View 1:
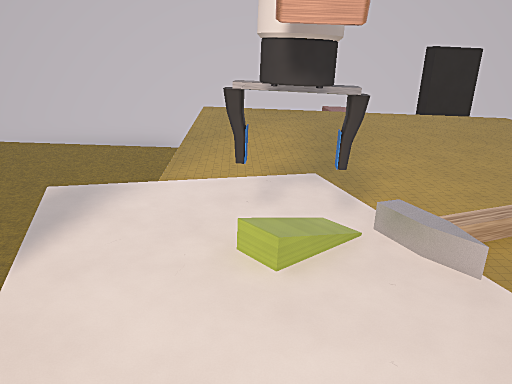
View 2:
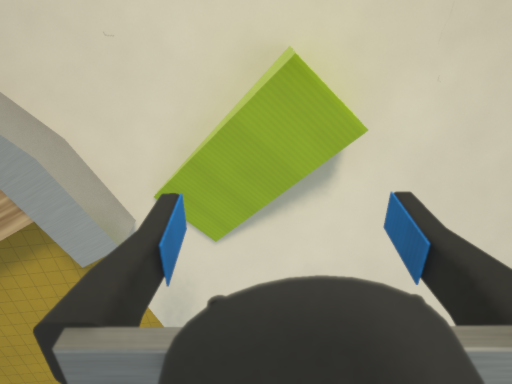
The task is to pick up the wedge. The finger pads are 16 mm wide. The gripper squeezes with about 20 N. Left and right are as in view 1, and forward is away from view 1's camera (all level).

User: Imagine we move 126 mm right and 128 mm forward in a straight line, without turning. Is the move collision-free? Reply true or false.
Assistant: true
